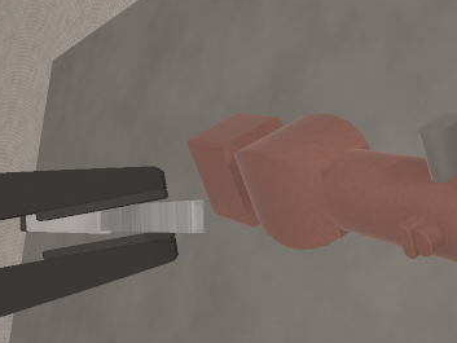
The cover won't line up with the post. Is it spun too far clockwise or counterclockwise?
It's spun 27° too far counterclockwise.
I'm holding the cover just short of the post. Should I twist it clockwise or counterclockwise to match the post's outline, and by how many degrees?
Clockwise, 27 degrees.
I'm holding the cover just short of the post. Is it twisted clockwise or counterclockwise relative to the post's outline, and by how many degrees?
Counterclockwise, 27 degrees.
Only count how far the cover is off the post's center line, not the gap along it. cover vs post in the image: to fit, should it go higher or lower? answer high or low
low
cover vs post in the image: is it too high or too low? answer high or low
high
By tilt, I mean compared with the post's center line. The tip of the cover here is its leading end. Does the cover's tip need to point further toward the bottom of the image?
Yes
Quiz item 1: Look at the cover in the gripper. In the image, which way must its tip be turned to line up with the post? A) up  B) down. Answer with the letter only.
B
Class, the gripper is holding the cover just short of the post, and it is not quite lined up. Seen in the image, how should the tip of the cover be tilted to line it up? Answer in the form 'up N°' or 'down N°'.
down 10°
